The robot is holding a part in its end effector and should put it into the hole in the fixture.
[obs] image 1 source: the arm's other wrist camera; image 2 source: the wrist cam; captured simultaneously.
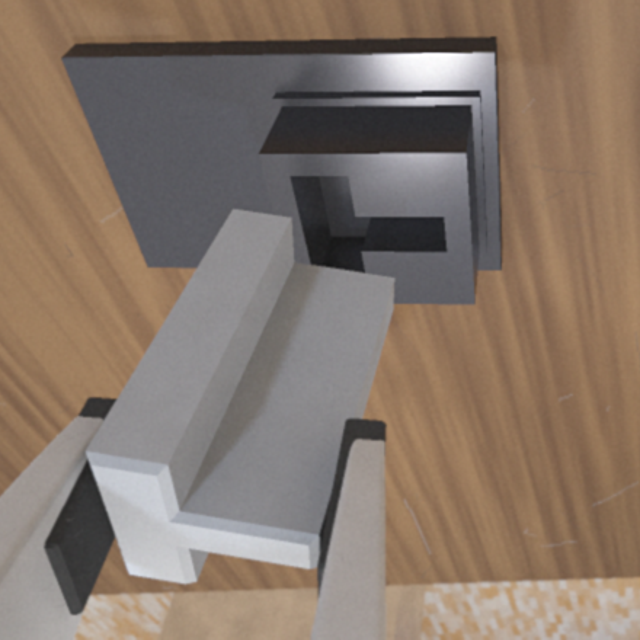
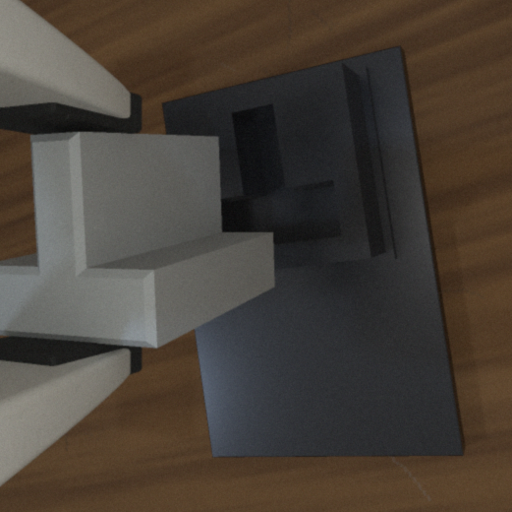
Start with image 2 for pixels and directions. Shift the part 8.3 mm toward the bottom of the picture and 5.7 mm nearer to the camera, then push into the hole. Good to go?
Not yet. That move goes the wrong way. Tilt the part's back end 3° toward the top of the picture, pivoting on its tip. Roll it 8° anticlockwise, as seen from its back end. Move the part 8.3 mm toward the top of the picture and 5.7 mm nearer to the camera. Then push it straight in.
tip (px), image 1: (318, 278)
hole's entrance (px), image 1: (374, 234)
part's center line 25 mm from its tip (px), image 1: (280, 370)
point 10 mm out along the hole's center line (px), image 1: (366, 263)
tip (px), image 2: (204, 211)
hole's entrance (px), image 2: (262, 176)
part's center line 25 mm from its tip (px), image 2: (152, 220)
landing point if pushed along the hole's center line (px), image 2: (238, 209)
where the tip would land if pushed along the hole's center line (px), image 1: (339, 210)

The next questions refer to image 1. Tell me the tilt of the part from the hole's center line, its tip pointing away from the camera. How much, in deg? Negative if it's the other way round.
0
